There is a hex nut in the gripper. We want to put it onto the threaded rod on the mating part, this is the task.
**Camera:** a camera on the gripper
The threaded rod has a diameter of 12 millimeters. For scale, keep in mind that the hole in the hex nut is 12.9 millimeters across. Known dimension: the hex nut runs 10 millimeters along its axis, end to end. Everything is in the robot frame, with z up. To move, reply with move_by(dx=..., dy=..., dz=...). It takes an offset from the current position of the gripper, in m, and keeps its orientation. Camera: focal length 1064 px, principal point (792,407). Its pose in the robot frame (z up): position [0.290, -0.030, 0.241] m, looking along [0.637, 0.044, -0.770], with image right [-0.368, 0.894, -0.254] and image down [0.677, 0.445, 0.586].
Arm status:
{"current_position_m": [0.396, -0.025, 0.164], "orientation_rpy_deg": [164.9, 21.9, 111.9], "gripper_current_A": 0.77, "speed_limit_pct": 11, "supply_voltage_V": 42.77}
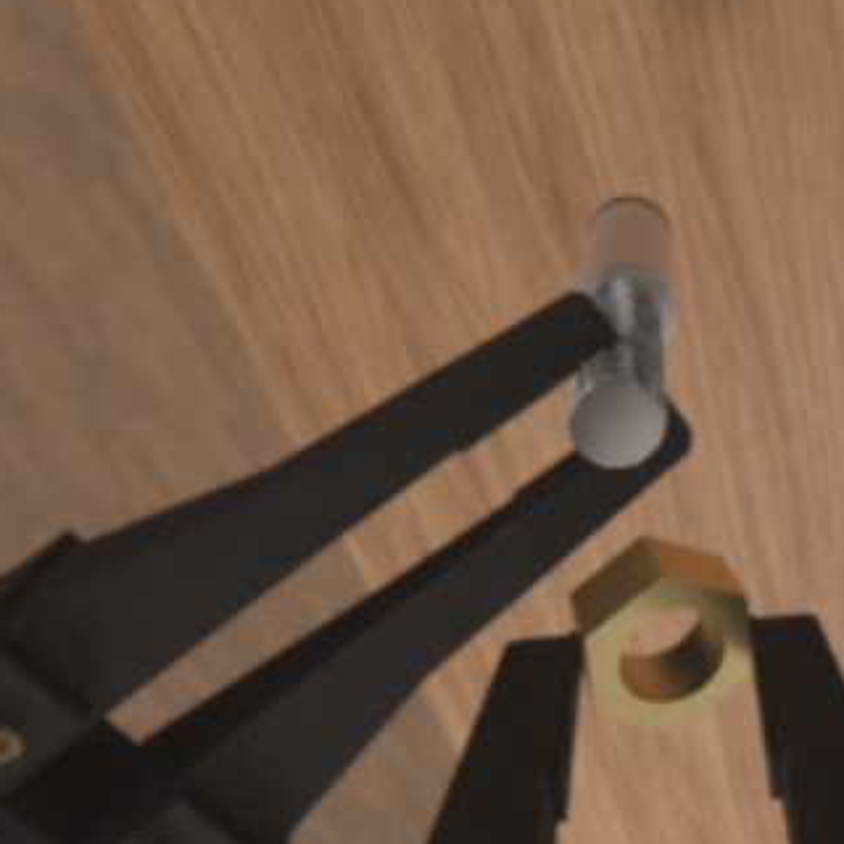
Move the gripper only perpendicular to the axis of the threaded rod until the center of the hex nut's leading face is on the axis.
move_by(dx=-0.019, dy=-0.013, dz=-0.005)
